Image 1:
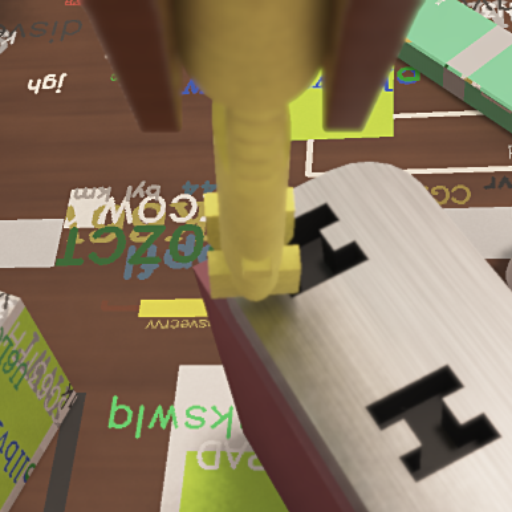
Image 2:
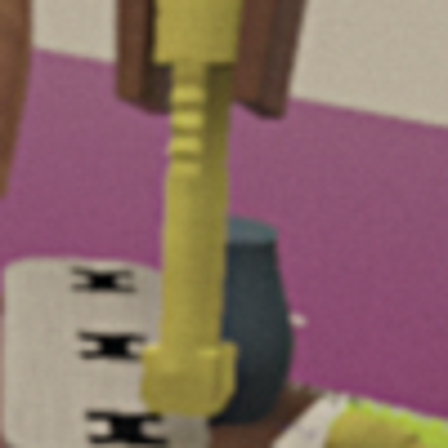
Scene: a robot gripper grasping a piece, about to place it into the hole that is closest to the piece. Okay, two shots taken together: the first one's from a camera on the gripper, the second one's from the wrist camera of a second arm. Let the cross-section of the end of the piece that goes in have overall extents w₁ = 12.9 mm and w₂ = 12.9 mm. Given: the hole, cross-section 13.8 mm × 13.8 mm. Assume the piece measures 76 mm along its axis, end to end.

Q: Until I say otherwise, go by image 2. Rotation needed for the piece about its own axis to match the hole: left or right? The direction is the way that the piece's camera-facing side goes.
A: right

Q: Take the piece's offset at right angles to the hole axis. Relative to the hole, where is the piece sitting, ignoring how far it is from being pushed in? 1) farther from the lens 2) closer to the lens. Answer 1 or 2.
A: 1

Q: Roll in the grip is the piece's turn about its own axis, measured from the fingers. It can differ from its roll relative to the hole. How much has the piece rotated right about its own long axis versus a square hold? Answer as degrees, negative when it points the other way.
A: +4

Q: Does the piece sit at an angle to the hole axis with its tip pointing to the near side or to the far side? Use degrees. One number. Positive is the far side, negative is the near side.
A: -14

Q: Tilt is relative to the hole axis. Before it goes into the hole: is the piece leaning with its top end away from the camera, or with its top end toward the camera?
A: away

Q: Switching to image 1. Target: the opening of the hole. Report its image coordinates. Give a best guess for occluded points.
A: [309, 248]

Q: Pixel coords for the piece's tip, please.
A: [251, 263]

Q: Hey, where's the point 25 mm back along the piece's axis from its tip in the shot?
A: [251, 179]

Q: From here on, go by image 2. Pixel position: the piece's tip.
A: [185, 410]

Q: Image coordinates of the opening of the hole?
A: [126, 428]

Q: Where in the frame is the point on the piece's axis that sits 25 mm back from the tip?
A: [193, 260]

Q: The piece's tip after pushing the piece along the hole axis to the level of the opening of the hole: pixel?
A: [183, 429]

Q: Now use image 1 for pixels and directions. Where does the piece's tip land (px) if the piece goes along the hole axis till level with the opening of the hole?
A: [254, 278]
